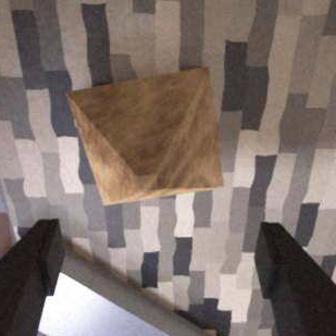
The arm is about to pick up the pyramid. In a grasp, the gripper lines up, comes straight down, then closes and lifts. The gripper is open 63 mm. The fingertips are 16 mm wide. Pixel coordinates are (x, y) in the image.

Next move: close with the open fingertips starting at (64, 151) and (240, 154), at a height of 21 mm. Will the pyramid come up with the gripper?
No.
